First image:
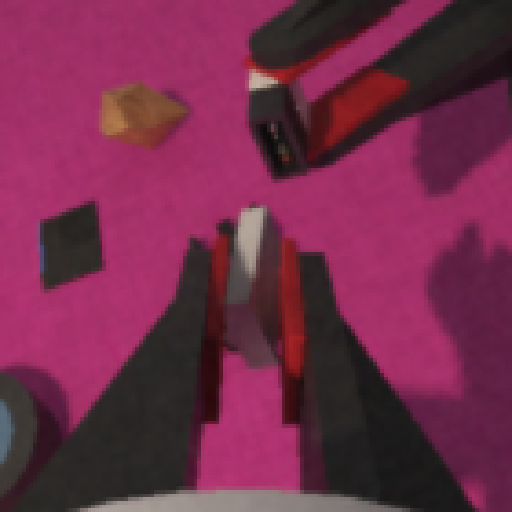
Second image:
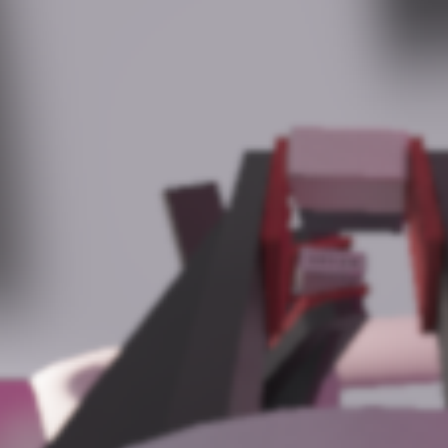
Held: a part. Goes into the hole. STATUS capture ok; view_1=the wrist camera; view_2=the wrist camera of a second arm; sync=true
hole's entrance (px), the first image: [278, 148]
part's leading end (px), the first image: [266, 236]
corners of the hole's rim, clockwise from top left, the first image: [255, 125], [279, 119], [301, 170], [277, 175]
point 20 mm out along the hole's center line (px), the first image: [276, 217]
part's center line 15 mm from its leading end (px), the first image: [255, 297]
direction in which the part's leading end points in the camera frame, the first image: [0.18, -0.68, 0.71]
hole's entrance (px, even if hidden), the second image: [353, 209]
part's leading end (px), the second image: [332, 261]
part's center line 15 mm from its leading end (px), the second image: [329, 277]
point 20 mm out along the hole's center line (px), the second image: [356, 246]
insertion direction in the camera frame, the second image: [-0.11, -0.39, -0.92]
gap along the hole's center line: 30 mm
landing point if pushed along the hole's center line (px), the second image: [323, 209]
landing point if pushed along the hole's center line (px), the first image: [271, 129]

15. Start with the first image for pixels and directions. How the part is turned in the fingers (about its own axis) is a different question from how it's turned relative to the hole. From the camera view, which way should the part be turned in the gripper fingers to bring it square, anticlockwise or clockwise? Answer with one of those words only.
clockwise

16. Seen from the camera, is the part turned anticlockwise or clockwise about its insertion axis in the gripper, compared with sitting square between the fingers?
Anticlockwise

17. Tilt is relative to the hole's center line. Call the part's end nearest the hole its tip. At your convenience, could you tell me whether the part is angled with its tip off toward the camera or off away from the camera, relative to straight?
Away

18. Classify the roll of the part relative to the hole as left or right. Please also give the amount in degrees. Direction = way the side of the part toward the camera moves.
0°

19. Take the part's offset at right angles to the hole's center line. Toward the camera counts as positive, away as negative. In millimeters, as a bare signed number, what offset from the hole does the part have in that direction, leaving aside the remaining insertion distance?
5

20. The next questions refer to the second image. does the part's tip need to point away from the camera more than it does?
yes

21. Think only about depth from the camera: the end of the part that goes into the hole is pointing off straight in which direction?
Toward the camera

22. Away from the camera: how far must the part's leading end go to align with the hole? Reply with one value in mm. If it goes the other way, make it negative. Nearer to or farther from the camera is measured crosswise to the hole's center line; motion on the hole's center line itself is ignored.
-1
